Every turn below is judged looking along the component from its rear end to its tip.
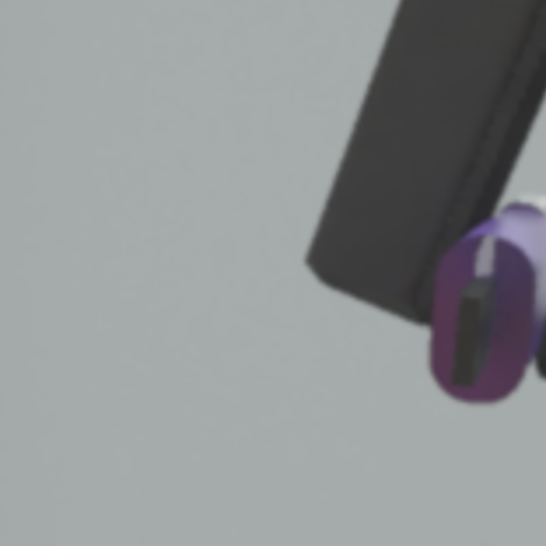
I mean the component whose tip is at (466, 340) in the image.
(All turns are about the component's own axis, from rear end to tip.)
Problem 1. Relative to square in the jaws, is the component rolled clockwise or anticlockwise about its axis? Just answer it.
Clockwise

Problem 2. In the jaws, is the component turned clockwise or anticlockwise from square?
Clockwise
